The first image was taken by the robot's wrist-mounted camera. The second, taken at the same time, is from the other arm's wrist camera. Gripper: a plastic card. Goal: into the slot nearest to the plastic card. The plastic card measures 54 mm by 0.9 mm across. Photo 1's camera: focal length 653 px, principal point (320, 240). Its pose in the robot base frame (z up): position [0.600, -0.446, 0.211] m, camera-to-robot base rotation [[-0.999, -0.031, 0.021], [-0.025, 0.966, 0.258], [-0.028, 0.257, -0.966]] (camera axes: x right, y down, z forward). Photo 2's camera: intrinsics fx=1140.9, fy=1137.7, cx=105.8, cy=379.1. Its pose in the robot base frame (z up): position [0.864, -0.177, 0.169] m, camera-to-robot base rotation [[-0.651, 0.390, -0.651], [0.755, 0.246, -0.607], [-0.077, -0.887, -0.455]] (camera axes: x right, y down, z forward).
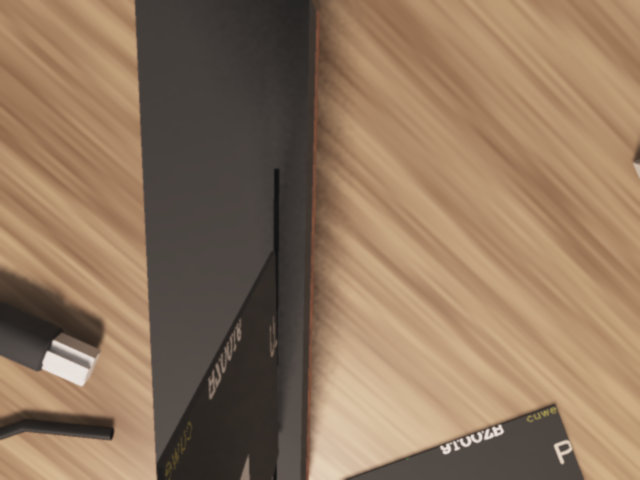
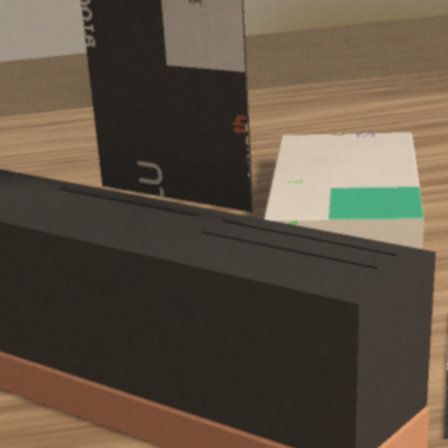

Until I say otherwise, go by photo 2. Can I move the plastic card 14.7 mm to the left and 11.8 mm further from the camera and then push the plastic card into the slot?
No. Swing the plastic card's tail end 2° further from the camera, pivoting on its tip. Then make that move, and push it straight in.
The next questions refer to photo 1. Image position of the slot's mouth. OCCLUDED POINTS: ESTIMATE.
(275, 279)
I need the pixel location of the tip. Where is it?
(275, 356)
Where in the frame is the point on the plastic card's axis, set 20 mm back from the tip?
(262, 396)
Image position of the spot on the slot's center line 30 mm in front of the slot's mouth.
(261, 326)
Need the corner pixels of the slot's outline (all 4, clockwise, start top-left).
(273, 172), (279, 172), (277, 376), (272, 376)
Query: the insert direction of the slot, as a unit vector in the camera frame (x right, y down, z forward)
[0.03, -0.26, 0.97]
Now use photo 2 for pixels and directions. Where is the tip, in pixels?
(174, 198)
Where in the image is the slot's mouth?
(124, 201)
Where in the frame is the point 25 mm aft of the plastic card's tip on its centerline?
(167, 114)
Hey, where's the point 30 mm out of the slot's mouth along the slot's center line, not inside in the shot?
(117, 103)
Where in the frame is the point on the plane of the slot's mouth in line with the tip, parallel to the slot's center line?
(174, 211)
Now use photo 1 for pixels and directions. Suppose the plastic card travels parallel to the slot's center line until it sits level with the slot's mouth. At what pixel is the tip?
(276, 350)
